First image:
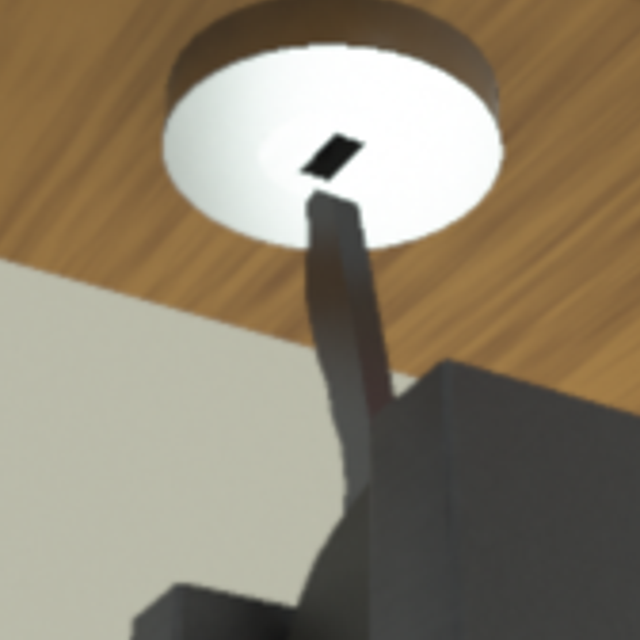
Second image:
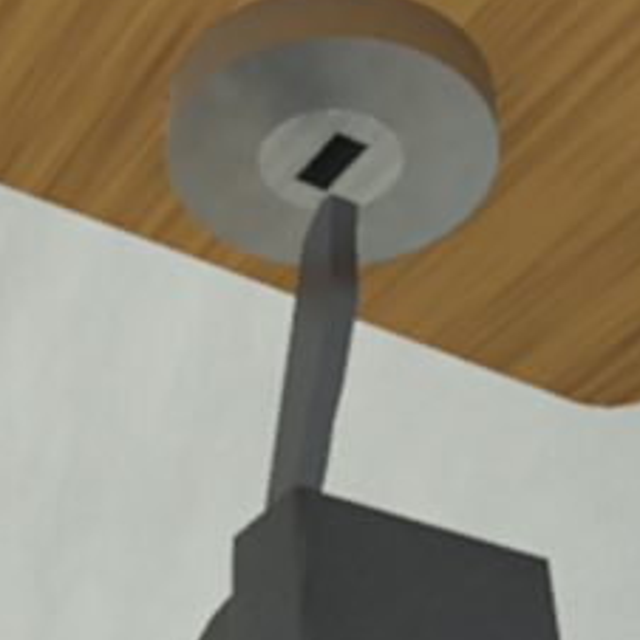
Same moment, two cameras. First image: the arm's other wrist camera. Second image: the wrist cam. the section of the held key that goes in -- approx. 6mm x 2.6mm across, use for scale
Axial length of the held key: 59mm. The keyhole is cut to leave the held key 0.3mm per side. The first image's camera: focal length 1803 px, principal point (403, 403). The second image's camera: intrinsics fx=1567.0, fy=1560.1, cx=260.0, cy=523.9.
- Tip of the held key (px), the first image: (323, 199)
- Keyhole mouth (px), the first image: (332, 156)
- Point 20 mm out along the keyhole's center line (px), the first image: (330, 368)
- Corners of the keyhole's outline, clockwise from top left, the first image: (334, 129), (370, 141), (330, 183), (295, 171)
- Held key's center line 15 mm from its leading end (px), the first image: (345, 330)
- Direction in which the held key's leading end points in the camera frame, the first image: [-0.14, -0.74, 0.66]
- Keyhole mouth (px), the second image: (331, 162)
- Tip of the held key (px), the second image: (339, 202)
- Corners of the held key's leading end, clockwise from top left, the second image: (320, 200), (331, 192), (358, 203), (347, 211)
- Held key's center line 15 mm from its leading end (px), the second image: (316, 371)
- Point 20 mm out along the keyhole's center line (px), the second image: (334, 359)
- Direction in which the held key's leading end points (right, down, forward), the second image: [0.14, -0.95, 0.27]
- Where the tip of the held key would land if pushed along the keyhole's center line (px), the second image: (338, 162)
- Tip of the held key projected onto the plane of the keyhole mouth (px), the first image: (324, 156)
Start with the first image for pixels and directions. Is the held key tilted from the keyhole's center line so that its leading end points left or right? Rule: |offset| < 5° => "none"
Left
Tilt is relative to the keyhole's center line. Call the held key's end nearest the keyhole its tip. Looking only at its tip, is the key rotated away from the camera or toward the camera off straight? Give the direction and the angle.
Away from the camera, 14°
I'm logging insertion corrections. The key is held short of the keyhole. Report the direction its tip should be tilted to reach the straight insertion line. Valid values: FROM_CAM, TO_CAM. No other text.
TO_CAM
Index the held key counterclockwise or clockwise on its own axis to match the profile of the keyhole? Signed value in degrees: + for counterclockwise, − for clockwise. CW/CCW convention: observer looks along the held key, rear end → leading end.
-1
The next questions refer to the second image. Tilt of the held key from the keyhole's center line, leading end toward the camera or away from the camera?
Toward
